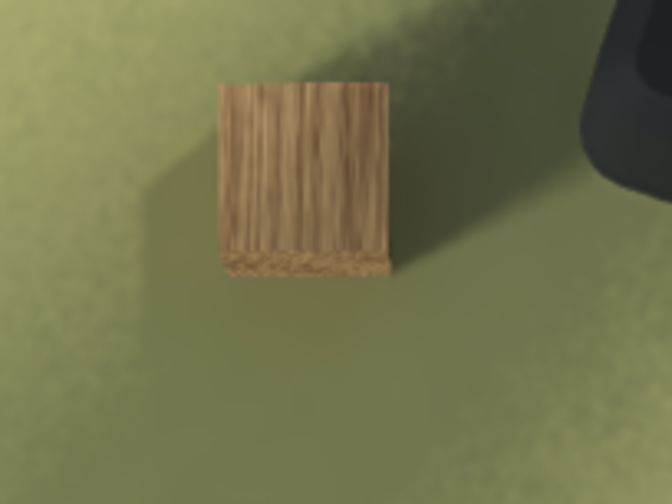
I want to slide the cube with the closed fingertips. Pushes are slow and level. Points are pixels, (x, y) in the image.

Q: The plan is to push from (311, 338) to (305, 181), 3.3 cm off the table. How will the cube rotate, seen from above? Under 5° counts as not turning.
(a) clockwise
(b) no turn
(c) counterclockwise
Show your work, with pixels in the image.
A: In the image, it goes mostly up.
The center of mass is at (306, 181). Projected to the push's height, it's at (304, 170).
The push's line passes through the center of mass.
Pushing up, through the center of mass, slides it with almost no turn.
Answer: b
